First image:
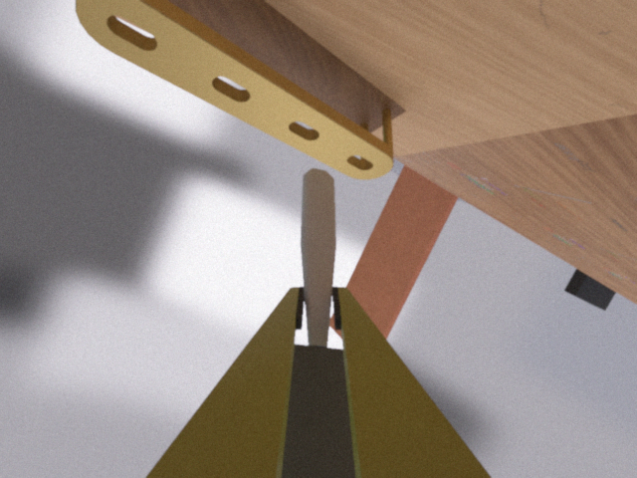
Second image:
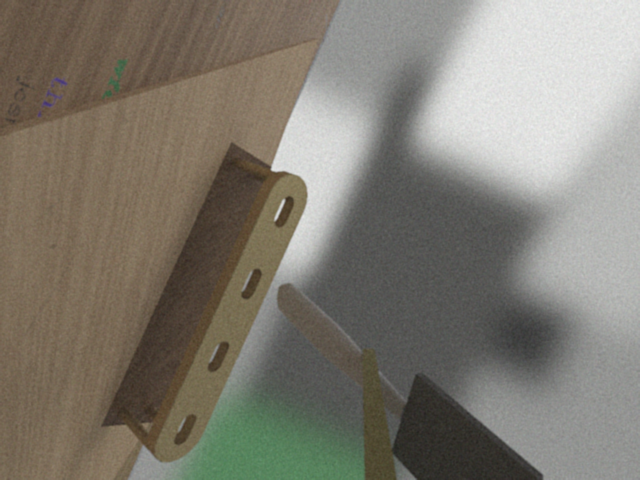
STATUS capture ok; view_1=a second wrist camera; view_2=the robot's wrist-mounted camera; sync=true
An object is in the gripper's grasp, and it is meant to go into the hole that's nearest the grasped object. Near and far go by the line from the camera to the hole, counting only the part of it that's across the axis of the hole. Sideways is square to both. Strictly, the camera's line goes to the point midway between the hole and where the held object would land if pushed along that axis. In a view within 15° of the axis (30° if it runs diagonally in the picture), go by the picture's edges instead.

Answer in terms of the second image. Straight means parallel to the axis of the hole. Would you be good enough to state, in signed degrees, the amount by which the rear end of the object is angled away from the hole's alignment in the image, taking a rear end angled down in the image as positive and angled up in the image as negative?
+10°

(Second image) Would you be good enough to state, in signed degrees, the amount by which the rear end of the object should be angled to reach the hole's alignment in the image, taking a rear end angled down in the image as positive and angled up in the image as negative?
-10°

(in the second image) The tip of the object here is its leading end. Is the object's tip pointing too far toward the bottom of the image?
No

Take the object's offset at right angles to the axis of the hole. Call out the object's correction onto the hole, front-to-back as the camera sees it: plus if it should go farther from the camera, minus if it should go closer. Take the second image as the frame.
+6 mm

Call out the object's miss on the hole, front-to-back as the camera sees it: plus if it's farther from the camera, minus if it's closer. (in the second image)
-6 mm

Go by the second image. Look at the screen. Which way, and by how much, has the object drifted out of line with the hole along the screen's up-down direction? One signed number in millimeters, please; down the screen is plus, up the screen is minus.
-3 mm

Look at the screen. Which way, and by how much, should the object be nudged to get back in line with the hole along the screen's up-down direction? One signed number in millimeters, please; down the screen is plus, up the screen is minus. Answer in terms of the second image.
+3 mm

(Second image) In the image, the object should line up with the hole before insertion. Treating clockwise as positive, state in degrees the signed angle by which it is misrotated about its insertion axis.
-25°

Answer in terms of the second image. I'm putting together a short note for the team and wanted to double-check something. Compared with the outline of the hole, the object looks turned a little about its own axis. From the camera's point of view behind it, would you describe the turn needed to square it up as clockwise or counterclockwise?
Clockwise

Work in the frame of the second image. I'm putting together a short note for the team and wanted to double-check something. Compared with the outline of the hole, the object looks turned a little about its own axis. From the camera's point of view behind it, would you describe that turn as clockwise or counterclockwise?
Counterclockwise

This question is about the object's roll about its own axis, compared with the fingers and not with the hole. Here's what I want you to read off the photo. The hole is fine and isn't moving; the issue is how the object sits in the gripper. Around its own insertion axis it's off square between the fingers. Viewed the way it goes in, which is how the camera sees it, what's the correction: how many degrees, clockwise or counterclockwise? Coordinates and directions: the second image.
16 degrees counterclockwise

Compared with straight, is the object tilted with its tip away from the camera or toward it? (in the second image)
It's tilted with its tip away from the camera.

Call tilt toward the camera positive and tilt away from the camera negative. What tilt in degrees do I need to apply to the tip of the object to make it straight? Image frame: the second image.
+10°
